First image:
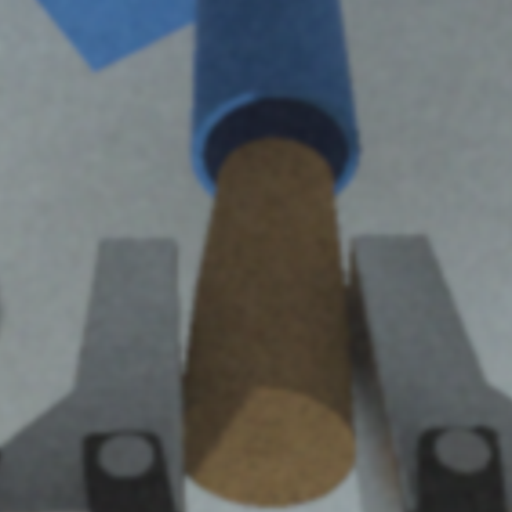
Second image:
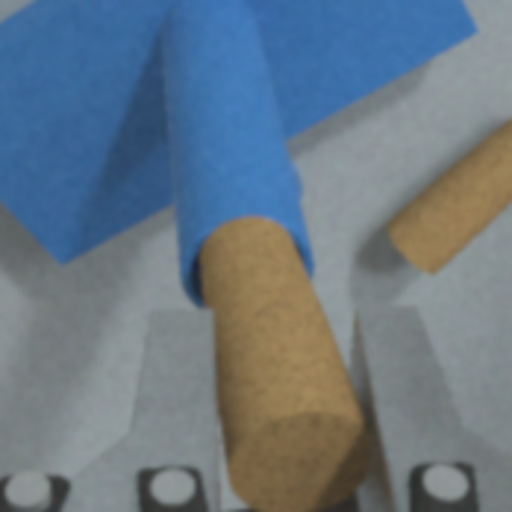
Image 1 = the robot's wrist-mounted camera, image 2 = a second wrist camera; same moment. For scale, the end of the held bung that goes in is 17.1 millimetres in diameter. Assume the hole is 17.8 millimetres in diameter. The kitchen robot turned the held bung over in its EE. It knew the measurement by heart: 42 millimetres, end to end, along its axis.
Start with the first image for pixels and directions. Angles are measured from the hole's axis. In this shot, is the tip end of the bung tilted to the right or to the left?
It's tilted to the right.

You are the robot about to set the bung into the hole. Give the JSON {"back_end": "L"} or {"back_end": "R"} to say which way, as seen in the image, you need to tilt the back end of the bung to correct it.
{"back_end": "R"}

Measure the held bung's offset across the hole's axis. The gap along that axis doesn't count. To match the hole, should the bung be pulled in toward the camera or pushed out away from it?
Pulled in

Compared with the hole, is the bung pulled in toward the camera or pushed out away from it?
Pushed out

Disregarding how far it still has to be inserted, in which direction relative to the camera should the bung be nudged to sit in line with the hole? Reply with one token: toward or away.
toward
